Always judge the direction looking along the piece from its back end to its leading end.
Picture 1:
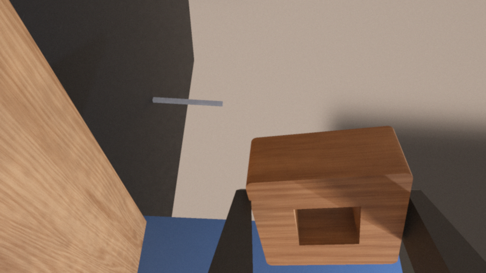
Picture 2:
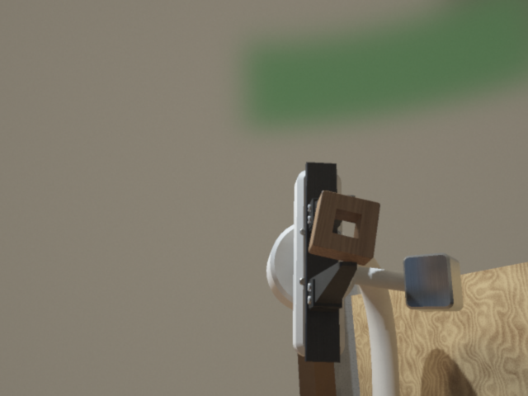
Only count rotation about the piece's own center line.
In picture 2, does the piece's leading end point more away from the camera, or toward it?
toward

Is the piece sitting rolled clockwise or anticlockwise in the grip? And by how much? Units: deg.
anticlockwise, 11 degrees
